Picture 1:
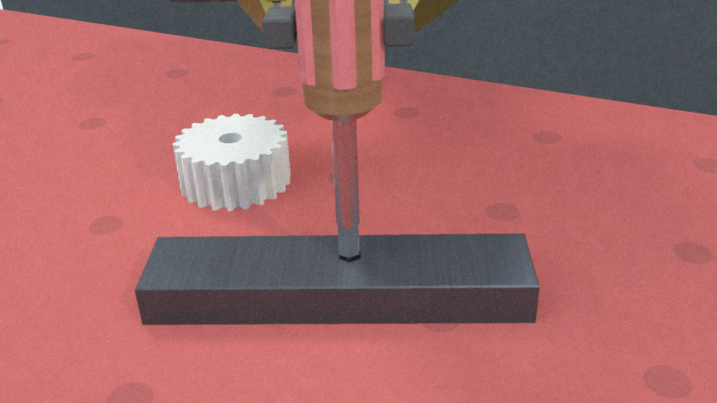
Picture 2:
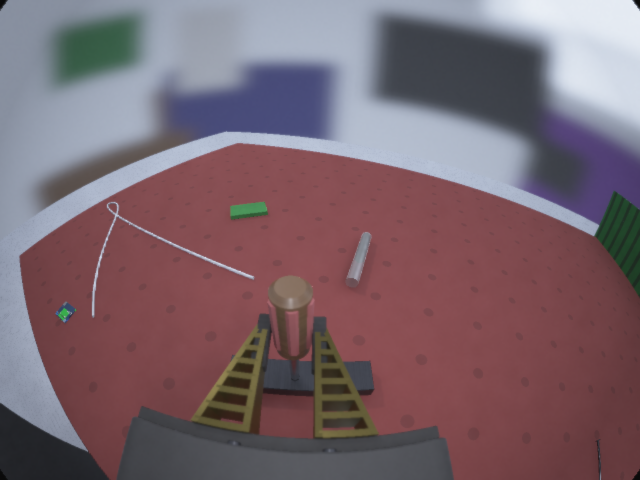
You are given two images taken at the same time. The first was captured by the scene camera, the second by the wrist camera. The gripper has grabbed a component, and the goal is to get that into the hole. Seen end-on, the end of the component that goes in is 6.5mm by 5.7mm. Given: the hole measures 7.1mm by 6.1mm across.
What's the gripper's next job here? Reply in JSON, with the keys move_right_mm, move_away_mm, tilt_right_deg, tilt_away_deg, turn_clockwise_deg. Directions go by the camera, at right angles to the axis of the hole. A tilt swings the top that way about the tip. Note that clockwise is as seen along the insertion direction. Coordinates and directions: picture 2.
{"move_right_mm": -0.1, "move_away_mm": 0.0, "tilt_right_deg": 0, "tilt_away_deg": 0, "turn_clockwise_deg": 0}
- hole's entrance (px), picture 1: (349, 255)
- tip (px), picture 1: (349, 252)
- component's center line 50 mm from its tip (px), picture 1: (342, 87)
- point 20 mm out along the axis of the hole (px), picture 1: (347, 194)
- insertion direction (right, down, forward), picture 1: [0.03, 0.85, 0.52]
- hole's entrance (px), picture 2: (295, 377)
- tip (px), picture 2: (295, 376)
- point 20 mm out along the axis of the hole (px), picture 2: (294, 365)
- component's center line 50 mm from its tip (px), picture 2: (292, 342)
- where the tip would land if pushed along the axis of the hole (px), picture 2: (295, 377)
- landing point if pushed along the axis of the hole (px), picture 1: (349, 255)
